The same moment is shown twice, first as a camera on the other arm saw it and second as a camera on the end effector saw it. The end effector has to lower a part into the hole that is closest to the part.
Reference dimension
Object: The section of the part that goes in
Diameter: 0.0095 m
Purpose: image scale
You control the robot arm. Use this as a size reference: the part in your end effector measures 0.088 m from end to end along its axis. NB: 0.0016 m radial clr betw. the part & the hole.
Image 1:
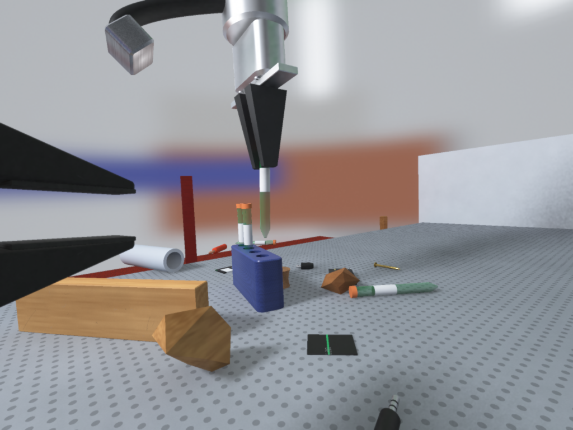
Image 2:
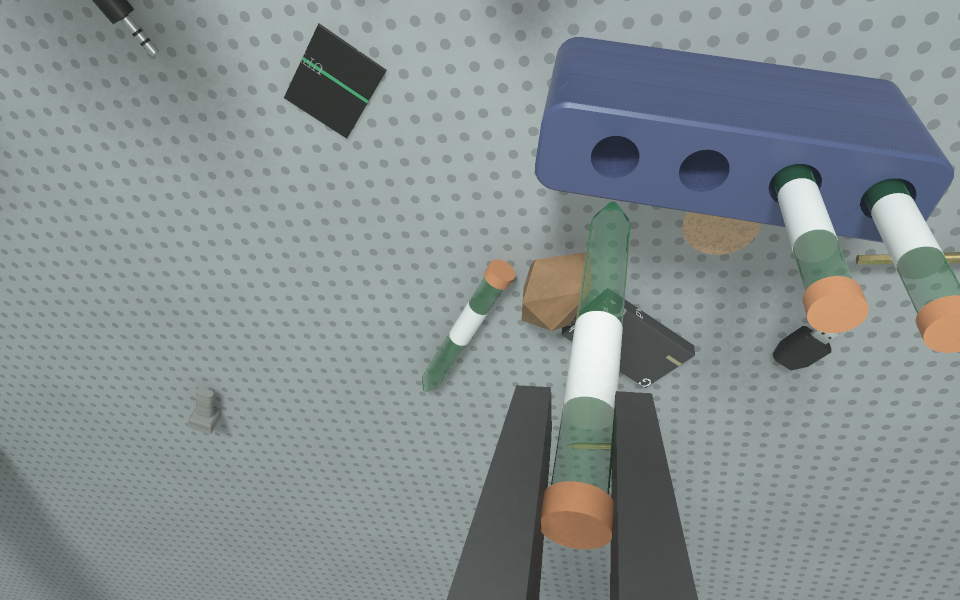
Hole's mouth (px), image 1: [262, 255]
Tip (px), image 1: [265, 237]
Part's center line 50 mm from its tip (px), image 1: [264, 185]
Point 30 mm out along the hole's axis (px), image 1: [261, 224]
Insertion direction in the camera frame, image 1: [0.04, 1.00, 0.06]
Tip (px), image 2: [612, 205]
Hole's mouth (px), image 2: [614, 157]
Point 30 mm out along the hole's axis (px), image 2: [612, 222]
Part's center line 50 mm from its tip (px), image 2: [595, 350]
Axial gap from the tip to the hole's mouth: 17 mm
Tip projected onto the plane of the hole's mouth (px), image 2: [614, 170]
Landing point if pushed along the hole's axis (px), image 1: [266, 255]
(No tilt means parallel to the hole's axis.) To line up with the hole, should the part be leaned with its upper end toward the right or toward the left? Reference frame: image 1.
Its upper end should be leaned toward the left.
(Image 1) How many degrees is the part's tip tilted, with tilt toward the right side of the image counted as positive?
-2.0°
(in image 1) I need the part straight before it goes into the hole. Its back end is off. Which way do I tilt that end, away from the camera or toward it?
Away from the camera.
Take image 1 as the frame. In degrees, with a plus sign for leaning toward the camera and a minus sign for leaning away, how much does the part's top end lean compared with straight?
+1.5°
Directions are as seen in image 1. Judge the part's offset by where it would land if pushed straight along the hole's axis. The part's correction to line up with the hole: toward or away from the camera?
Toward
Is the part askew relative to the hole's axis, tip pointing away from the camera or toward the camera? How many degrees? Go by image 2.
Toward, 1.1°
